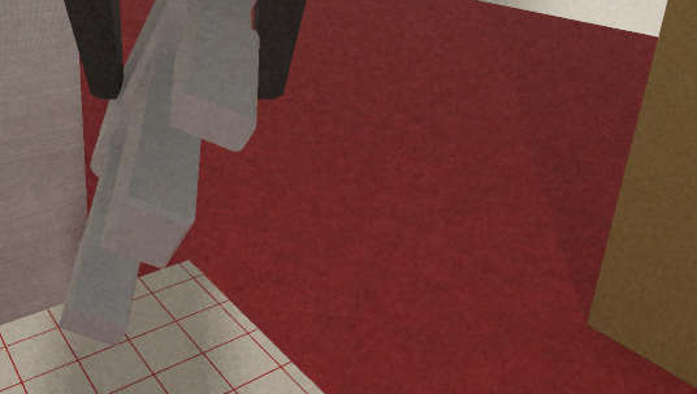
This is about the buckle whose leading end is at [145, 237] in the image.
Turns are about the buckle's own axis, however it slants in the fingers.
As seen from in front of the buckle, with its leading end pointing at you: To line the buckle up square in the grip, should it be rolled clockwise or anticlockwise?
anticlockwise
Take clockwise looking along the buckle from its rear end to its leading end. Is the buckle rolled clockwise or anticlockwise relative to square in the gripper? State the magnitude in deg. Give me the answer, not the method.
anticlockwise, 25°
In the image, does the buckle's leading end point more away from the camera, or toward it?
toward
